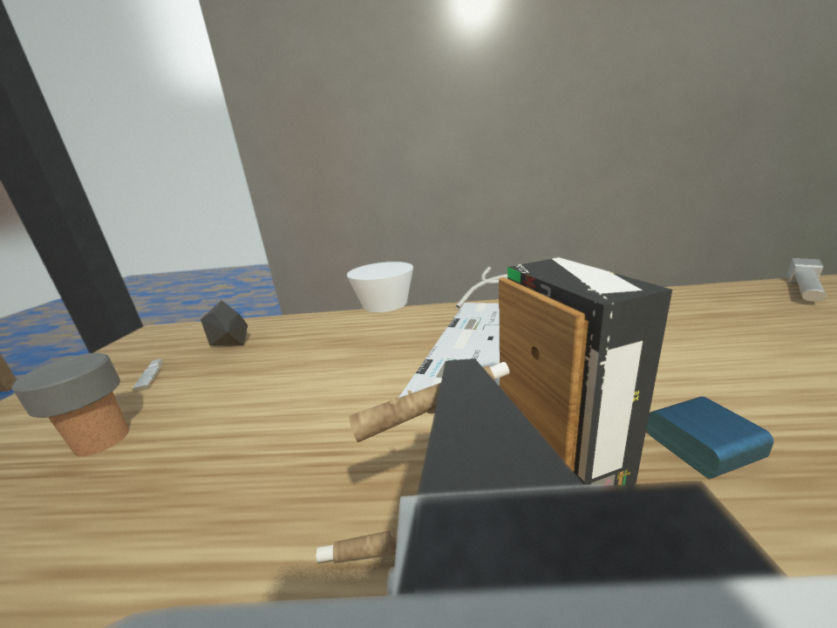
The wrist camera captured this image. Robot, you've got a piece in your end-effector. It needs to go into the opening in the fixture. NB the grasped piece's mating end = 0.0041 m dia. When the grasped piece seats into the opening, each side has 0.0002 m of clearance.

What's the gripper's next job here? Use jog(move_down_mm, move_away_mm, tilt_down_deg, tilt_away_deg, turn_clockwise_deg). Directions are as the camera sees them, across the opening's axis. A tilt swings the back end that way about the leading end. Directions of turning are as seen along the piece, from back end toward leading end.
jog(-2.2, -1.5, -7, -8, 0)
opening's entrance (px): (535, 353)
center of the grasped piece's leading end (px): (506, 367)
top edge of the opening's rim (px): (533, 346)
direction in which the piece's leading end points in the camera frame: [0.93, -0.34, 0.13]
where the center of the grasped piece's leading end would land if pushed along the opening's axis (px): (535, 360)
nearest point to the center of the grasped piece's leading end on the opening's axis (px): (506, 360)
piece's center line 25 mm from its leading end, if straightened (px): (432, 387)
